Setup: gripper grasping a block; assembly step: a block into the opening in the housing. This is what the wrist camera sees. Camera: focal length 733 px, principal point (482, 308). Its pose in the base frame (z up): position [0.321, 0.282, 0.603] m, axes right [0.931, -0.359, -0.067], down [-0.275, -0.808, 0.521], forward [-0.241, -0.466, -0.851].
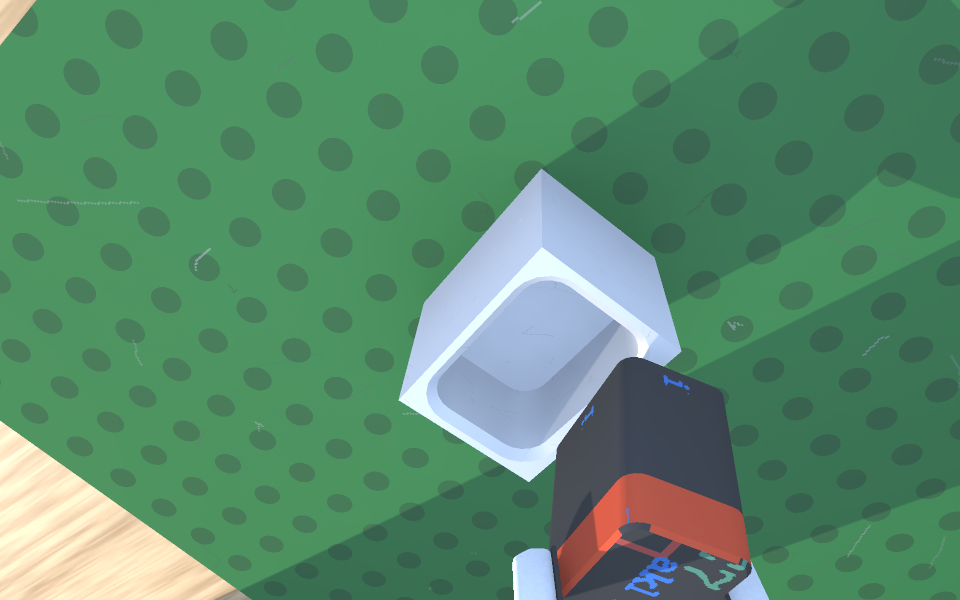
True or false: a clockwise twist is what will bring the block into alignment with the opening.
True

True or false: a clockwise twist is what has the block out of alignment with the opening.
False

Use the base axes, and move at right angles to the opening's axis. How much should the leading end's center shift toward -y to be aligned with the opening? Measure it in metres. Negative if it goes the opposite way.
-0.0140

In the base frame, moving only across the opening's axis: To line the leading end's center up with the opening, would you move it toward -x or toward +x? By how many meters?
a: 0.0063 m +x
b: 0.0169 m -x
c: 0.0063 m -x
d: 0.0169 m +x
b

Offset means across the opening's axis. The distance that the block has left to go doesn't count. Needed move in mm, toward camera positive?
9.8 mm

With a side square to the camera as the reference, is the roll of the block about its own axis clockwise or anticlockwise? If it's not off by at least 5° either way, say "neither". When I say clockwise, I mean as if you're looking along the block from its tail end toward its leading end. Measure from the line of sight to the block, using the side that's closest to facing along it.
Clockwise

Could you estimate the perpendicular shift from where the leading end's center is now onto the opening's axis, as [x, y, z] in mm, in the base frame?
[-16.9, 14.0, 0.0]

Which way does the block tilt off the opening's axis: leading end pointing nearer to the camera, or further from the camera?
Nearer

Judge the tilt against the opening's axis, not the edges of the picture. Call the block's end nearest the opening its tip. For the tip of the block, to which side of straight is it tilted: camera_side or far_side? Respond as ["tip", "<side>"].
["tip", "camera_side"]

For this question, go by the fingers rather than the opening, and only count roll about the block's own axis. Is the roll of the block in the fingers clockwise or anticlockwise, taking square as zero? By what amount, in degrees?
Clockwise, 21°

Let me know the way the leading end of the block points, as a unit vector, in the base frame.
[0.11, 0.08, -0.99]

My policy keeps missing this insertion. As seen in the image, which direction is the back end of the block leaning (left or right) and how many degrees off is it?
Left, 5 degrees

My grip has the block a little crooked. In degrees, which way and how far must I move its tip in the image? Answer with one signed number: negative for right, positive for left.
5°

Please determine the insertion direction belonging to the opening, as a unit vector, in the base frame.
[0.00, 0.00, -1.00]

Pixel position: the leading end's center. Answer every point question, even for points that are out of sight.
(635, 423)

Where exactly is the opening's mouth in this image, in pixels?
(534, 376)

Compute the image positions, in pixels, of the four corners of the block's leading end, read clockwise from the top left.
(627, 353), (725, 392), (642, 484), (556, 451)

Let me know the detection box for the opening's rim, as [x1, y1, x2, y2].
[423, 272, 653, 464]

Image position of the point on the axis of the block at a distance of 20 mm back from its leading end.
(638, 504)

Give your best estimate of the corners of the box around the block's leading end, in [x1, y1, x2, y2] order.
[556, 353, 725, 484]

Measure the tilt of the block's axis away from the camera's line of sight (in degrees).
46°

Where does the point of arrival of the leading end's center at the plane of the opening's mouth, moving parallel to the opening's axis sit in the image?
(632, 407)

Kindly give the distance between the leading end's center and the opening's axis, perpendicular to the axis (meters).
0.0219 m

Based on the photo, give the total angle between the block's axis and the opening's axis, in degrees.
8°
